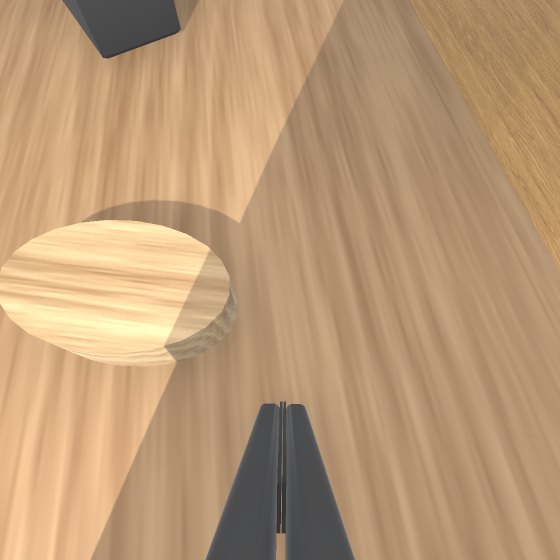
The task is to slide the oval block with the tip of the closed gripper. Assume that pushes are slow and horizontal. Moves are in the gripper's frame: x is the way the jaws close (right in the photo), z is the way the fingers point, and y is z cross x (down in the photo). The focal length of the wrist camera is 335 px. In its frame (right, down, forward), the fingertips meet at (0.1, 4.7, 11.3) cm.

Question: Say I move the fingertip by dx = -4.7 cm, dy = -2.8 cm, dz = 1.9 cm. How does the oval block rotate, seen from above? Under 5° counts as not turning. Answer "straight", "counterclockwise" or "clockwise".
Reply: straight

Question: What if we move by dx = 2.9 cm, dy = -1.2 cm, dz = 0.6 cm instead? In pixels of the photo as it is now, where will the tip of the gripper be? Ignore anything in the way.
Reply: (367, 382)

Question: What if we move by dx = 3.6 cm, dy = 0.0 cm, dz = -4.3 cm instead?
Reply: (450, 538)
